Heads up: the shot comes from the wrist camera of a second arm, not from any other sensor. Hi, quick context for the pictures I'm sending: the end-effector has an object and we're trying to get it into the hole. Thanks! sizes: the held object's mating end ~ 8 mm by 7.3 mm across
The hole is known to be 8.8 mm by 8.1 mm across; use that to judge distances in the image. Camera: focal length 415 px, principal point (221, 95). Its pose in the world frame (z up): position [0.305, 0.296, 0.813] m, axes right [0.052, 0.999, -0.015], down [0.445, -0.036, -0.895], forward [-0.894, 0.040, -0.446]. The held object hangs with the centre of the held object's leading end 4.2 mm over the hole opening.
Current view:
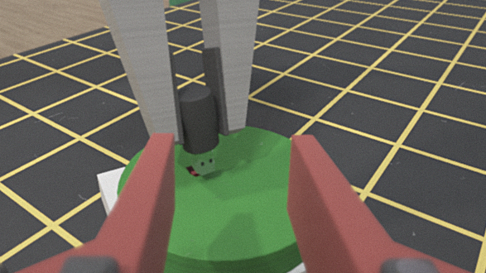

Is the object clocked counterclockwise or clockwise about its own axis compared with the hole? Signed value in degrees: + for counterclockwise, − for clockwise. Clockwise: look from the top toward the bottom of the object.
-1
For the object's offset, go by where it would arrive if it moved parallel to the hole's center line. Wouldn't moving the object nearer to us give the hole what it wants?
No
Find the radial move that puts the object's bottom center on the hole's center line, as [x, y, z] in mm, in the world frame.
[-5.2, -2.7, 0.0]
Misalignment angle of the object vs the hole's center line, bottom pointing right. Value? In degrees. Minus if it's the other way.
5
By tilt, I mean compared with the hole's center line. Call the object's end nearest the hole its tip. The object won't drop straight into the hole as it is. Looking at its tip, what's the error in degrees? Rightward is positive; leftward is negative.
+5°
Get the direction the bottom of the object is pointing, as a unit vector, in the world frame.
[-0.04, 0.09, -1.00]
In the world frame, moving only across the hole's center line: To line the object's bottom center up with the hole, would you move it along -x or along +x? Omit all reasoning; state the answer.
-x
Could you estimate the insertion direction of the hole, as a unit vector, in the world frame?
[0.00, 0.00, -1.00]
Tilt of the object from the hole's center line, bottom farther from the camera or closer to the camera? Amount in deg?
2° farther
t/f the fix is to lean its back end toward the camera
false
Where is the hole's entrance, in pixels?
(198, 169)
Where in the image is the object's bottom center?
(204, 168)
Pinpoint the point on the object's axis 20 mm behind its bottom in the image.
(198, 127)
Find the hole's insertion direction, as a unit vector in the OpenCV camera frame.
[0.01, 0.89, 0.45]
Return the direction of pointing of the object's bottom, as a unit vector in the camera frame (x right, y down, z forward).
[0.10, 0.87, 0.48]
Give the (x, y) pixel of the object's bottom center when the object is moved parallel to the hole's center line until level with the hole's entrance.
(205, 177)
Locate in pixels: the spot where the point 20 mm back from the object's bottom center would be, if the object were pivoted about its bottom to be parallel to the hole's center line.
(203, 126)
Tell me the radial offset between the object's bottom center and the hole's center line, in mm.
5.9
